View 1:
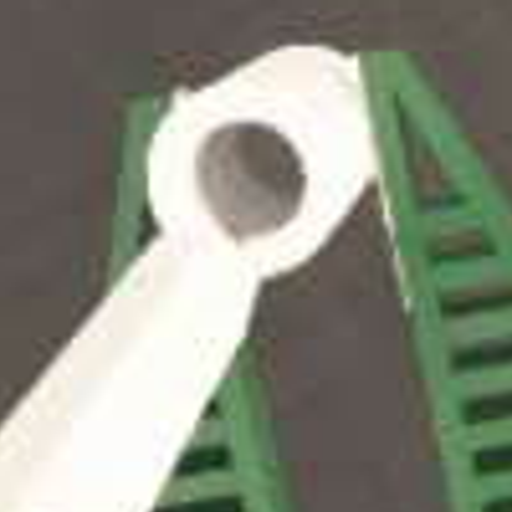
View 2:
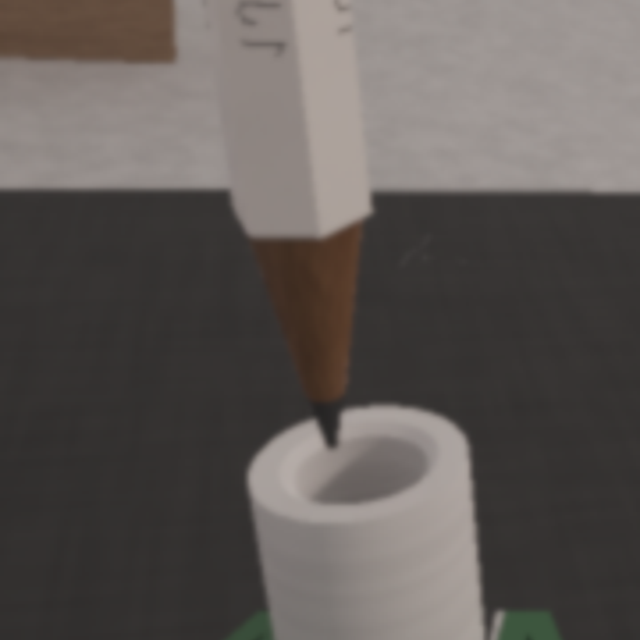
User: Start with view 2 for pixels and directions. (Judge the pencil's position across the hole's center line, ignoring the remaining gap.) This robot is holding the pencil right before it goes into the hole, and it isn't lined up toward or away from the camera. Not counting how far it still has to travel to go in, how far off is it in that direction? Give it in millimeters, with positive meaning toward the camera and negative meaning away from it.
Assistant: +3.2 mm

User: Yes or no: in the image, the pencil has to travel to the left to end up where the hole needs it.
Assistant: No

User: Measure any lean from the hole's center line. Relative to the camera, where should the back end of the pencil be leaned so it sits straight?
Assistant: Away from the camera

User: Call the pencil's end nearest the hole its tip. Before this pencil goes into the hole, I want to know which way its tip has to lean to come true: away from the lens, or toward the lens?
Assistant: Toward the lens

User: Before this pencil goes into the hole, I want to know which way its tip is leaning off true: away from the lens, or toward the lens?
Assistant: Away from the lens
